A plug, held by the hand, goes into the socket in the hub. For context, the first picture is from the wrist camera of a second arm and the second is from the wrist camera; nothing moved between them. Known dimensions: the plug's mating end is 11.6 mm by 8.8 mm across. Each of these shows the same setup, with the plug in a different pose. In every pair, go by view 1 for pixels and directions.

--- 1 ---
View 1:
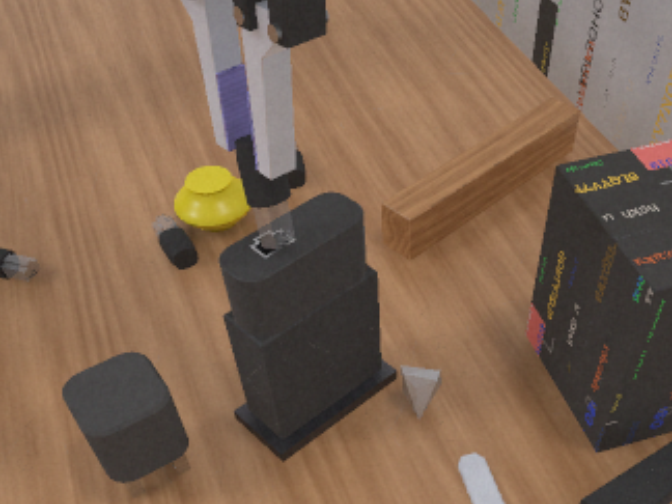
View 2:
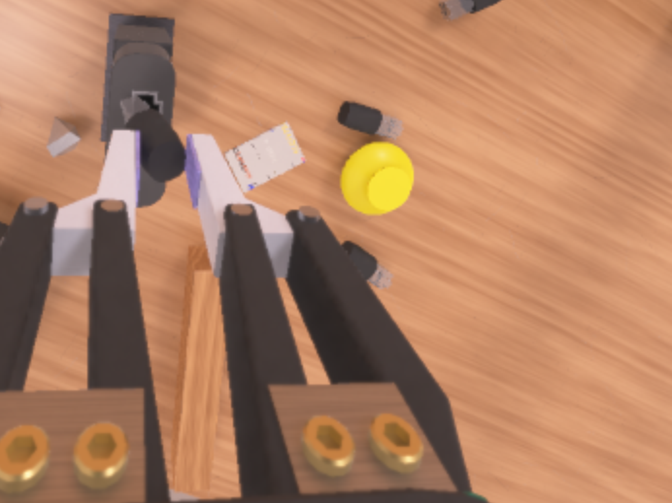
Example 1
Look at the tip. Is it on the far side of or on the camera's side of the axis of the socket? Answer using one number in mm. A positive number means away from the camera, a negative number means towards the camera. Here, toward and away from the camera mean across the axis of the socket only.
-3.7

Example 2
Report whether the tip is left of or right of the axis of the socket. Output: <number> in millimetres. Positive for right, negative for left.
2.3

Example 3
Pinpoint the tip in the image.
(279, 243)

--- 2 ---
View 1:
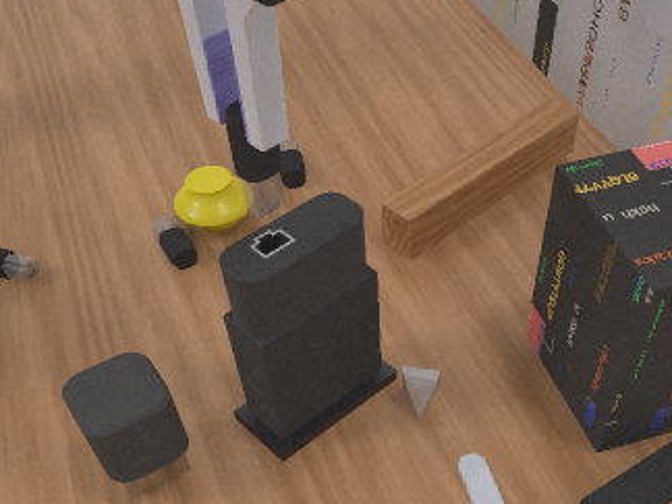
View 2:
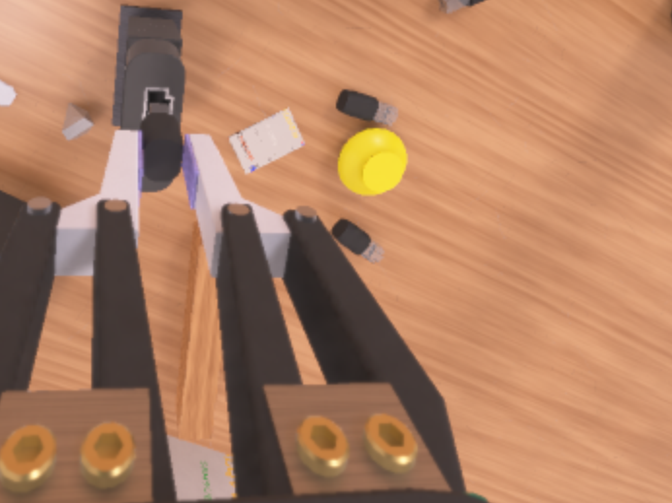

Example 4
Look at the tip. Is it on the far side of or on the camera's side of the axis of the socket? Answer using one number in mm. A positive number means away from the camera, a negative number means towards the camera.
0.0

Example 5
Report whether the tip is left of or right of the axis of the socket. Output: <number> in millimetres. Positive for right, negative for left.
0.0

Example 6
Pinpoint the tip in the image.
(266, 208)

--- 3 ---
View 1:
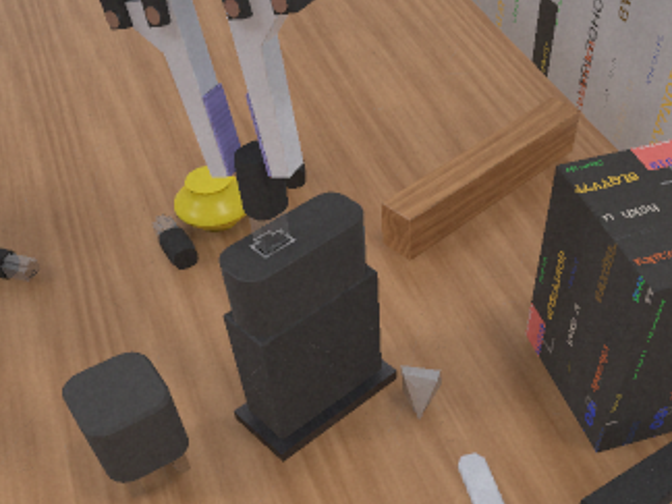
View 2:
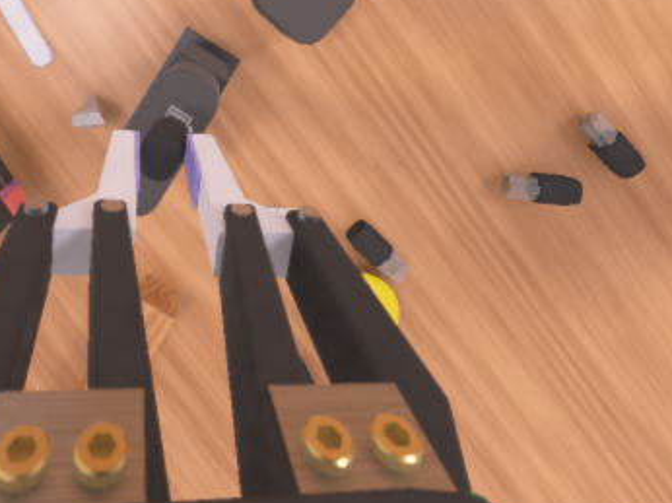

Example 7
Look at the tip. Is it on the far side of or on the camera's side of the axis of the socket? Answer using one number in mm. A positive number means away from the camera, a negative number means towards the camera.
0.0

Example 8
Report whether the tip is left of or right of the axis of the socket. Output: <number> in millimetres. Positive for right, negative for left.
0.0

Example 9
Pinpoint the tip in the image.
(272, 243)

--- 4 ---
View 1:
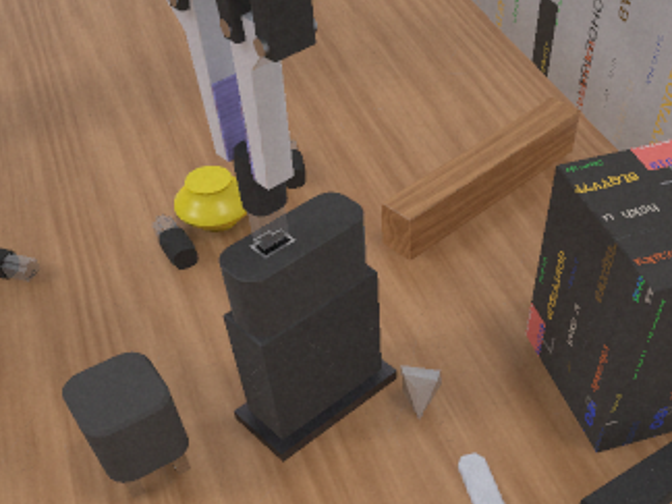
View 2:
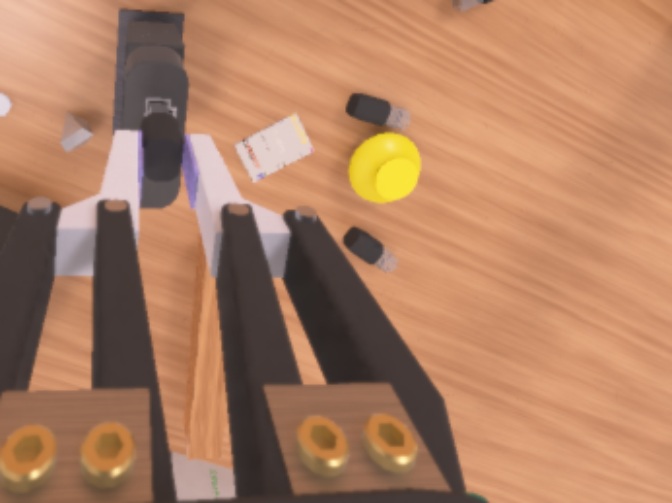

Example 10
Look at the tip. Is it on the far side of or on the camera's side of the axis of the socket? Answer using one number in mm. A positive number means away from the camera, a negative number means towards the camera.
-0.2

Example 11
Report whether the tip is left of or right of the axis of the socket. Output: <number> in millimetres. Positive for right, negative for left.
-0.2

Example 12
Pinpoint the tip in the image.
(271, 239)
